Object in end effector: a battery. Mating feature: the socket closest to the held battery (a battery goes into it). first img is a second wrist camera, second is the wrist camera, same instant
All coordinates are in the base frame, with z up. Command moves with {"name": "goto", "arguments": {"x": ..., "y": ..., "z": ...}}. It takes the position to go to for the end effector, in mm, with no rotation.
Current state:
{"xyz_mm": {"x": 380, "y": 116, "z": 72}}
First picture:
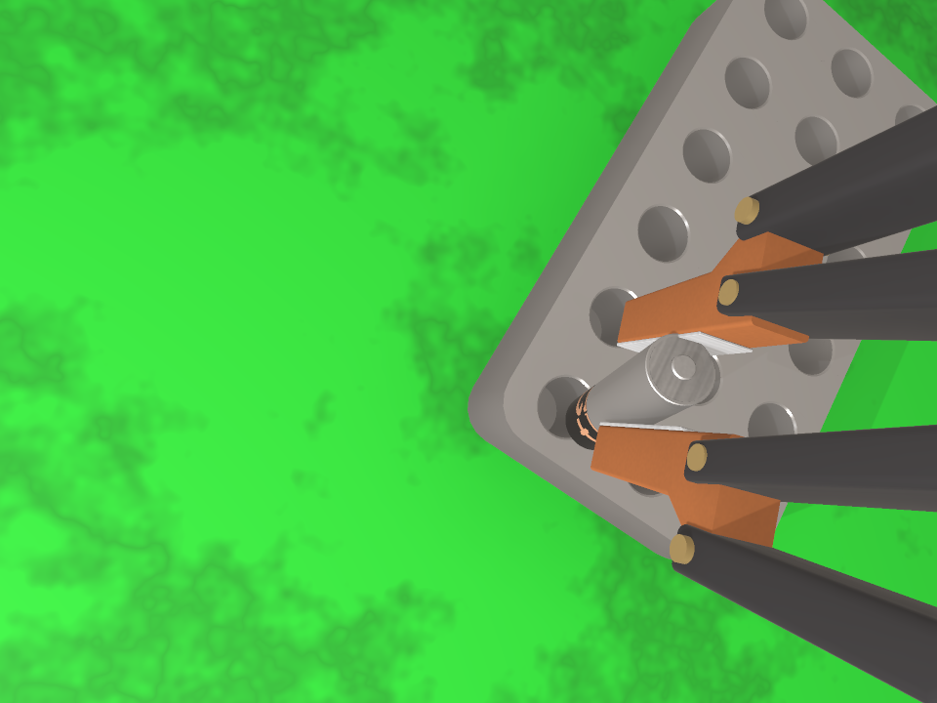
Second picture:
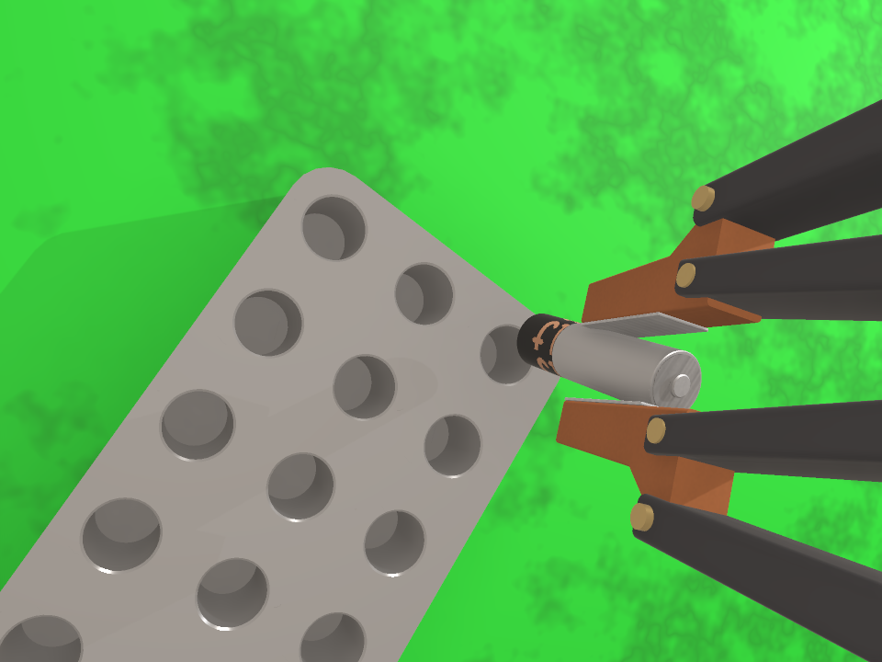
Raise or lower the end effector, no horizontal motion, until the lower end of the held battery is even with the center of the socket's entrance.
{"name": "goto", "arguments": {"x": 380, "y": 116, "z": 56}}

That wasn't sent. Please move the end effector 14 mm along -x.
{"name": "goto", "arguments": {"x": 366, "y": 116, "z": 72}}
